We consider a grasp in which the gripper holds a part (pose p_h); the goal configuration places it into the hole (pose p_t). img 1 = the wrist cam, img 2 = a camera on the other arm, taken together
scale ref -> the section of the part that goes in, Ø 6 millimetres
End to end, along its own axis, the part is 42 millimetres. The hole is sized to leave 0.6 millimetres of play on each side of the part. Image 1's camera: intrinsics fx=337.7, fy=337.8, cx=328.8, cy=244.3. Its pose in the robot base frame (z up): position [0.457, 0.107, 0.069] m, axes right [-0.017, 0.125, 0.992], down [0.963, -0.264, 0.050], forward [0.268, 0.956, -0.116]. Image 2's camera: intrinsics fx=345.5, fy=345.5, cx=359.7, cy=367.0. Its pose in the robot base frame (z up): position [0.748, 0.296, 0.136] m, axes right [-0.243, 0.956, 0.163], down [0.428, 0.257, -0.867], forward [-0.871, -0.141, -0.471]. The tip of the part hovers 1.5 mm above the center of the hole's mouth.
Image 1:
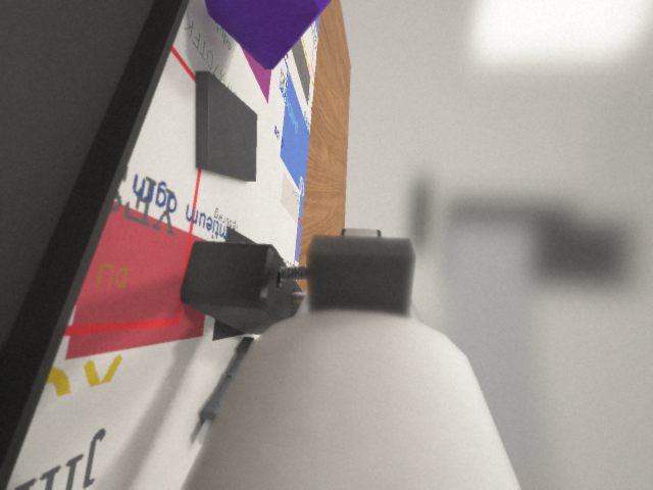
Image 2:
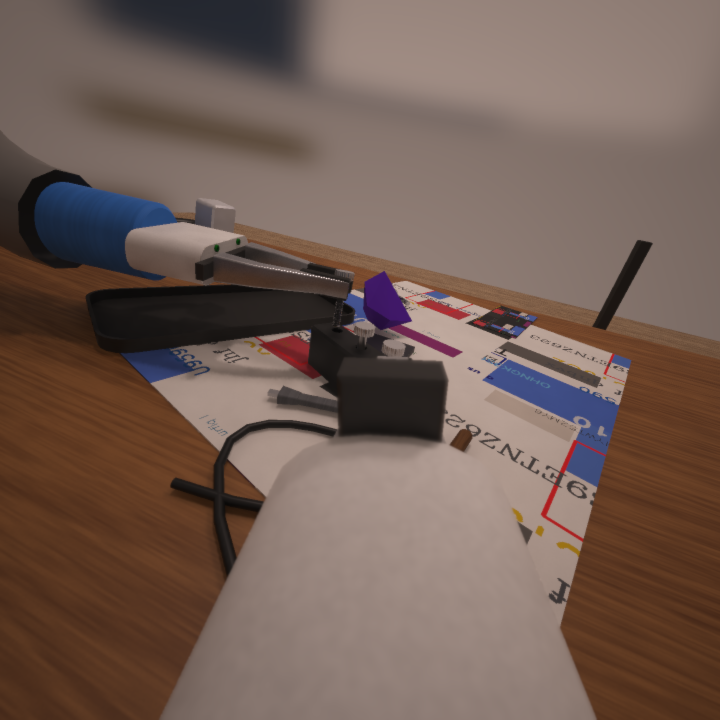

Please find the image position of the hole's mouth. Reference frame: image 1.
(279,279)

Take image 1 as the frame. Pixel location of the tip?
(281,274)

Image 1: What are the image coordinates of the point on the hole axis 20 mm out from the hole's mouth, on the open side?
(327,282)

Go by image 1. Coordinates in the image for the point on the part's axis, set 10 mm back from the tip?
(305,272)

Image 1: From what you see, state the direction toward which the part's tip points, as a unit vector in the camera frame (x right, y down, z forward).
[-0.98, 0.07, 0.16]

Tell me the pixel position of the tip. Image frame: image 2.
(335,326)

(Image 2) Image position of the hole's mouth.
(337,330)

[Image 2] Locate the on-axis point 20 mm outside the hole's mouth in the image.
(340,305)

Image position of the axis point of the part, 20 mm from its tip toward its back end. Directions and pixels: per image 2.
(340,300)

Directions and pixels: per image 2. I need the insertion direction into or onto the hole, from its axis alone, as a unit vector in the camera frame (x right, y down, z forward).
[-0.16, 0.87, 0.47]

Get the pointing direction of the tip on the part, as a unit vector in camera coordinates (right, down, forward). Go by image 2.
[-0.18, 0.92, 0.35]

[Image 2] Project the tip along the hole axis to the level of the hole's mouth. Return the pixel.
(335,328)

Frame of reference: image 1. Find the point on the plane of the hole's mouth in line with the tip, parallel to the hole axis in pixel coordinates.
(277,273)

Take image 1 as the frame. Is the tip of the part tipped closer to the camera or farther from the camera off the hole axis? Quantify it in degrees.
3.4 degrees farther

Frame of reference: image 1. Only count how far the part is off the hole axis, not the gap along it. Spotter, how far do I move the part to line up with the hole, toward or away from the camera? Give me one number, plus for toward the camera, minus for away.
-3.7 mm

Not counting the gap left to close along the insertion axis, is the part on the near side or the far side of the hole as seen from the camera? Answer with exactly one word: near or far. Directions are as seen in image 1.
near
